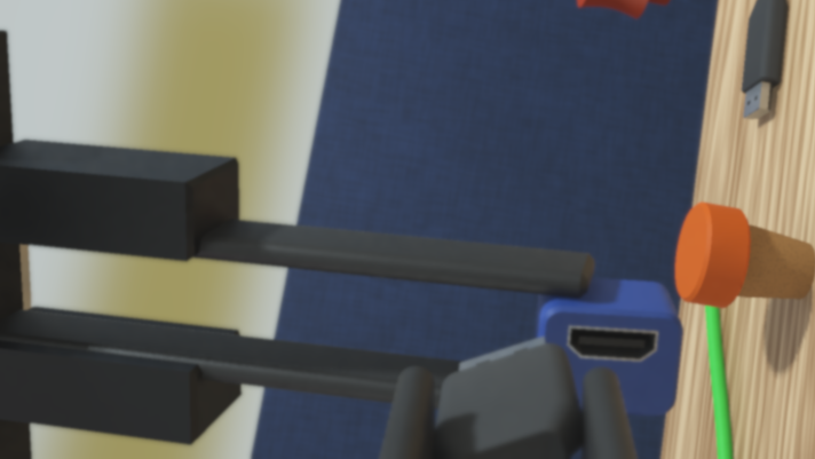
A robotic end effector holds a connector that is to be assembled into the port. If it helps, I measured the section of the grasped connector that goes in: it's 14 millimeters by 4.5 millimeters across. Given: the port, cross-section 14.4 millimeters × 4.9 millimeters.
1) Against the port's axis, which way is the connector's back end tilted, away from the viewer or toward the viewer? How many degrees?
6.7° toward
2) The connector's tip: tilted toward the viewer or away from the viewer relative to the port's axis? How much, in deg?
6.7° away
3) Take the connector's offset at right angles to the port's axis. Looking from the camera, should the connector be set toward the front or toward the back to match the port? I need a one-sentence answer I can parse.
It should be set toward the back.
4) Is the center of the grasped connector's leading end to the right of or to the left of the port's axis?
left
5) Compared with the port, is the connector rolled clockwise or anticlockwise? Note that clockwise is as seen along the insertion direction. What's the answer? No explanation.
anticlockwise
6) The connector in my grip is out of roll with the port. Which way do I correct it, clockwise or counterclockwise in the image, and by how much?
Clockwise, by 21.6°.
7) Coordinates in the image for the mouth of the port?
[612, 343]
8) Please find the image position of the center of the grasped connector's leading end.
[506, 362]
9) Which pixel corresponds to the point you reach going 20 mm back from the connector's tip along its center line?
[507, 404]
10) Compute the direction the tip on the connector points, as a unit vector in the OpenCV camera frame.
[-0.01, -0.10, 1.00]
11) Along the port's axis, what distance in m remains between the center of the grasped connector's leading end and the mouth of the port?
0.011 m
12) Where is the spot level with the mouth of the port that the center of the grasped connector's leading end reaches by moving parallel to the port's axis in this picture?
[506, 335]
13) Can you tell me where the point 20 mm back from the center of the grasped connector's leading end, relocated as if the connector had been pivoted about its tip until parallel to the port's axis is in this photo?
[505, 421]
